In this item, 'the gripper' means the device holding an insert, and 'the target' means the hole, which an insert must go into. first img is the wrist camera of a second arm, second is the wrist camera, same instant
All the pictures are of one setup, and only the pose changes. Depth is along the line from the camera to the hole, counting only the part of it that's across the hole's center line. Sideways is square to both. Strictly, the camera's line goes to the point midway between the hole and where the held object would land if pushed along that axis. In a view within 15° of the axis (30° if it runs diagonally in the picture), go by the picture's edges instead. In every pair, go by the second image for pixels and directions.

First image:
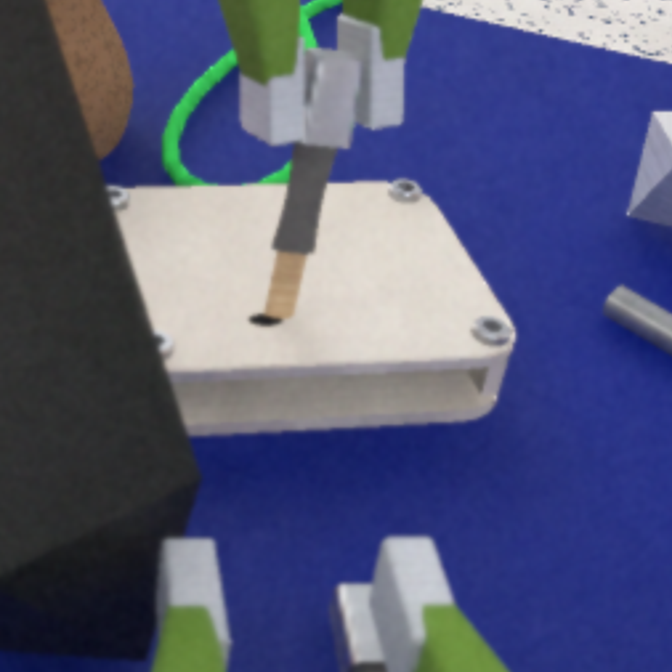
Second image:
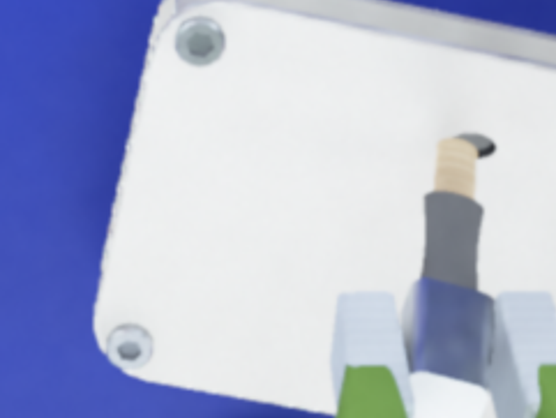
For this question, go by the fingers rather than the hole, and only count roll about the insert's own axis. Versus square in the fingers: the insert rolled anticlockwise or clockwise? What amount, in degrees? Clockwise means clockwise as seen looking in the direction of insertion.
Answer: Clockwise, 9°

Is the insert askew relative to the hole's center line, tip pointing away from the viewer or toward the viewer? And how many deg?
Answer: Toward, 7°

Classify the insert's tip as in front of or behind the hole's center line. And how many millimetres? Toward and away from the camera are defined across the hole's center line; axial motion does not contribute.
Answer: In front, 0.9 mm

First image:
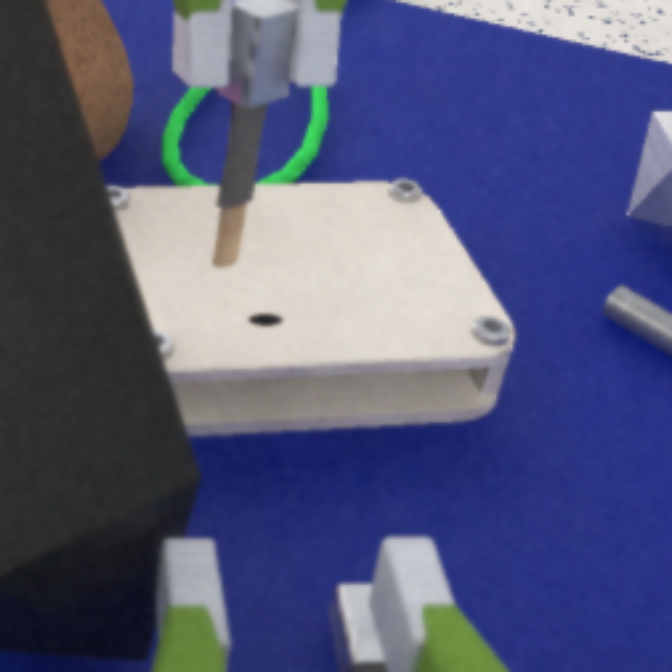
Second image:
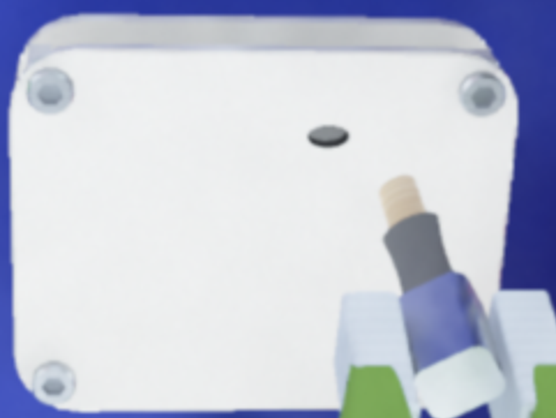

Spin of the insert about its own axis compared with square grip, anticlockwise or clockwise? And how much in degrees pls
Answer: Anticlockwise, 30°

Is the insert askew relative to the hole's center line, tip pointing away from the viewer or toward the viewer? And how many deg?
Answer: Toward, 1°

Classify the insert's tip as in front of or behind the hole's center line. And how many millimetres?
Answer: Behind, 4.9 mm

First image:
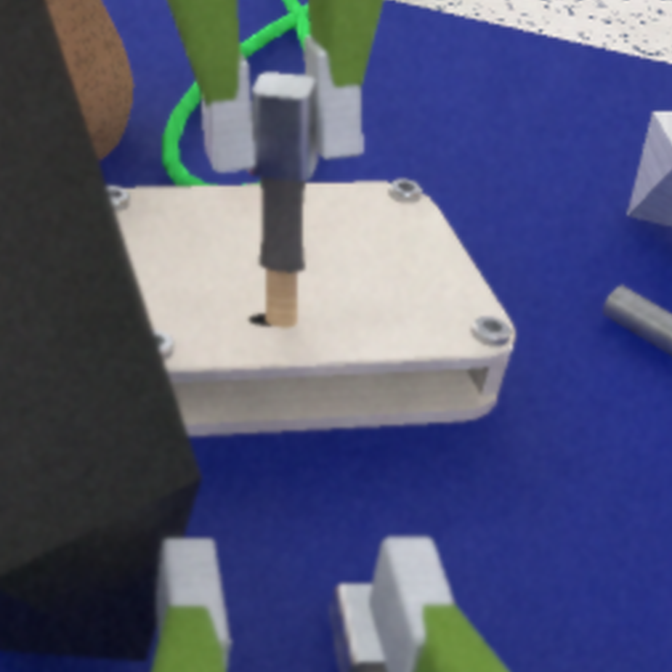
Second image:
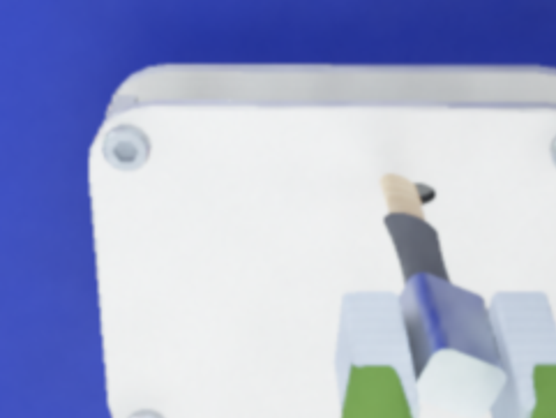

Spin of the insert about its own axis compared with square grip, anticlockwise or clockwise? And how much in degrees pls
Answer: Clockwise, 23°

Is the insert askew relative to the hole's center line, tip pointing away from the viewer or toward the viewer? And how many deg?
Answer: 0°

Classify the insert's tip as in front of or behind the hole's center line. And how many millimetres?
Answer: In front, 1.8 mm
